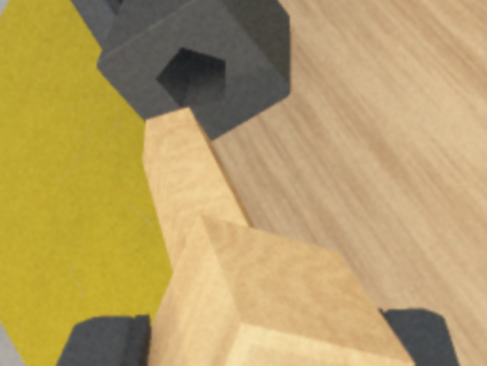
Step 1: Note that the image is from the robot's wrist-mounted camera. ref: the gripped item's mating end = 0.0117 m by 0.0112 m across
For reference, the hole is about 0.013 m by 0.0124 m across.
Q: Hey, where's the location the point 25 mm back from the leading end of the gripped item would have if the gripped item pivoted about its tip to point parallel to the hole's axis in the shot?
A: (150, 246)
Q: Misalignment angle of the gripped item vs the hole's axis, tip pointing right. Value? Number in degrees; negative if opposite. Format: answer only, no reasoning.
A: -12
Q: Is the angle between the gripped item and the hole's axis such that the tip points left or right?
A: left
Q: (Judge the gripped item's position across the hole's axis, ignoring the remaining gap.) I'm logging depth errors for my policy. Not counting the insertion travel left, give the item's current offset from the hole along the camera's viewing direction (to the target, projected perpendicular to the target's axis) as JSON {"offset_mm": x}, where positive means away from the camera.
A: {"offset_mm": 6.7}
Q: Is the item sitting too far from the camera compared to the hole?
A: Yes
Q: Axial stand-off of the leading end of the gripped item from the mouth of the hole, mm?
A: 9.0 mm
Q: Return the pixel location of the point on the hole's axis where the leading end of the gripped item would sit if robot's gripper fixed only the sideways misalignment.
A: (188, 108)
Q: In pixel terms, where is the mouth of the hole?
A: (194, 79)
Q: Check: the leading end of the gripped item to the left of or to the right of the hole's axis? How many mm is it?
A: 1.3 mm left
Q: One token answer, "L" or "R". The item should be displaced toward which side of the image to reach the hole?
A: R
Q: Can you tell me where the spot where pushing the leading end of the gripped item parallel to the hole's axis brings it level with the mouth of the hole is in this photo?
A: (180, 109)
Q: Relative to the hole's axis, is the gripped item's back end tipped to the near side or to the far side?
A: near side
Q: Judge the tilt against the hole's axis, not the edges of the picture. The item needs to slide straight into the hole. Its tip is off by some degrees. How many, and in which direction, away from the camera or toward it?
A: 18 degrees, away from the camera.
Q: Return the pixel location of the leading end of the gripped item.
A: (173, 139)
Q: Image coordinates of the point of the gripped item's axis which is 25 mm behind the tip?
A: (199, 202)
